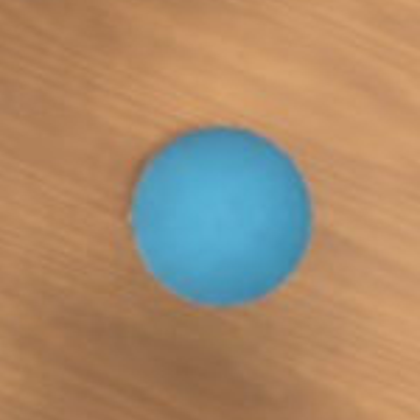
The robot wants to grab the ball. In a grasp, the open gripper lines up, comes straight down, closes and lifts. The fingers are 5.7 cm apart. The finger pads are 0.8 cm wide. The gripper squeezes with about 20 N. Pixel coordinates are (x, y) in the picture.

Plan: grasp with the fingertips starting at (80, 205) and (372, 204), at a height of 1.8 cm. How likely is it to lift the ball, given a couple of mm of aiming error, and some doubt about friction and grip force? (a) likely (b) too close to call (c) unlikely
a
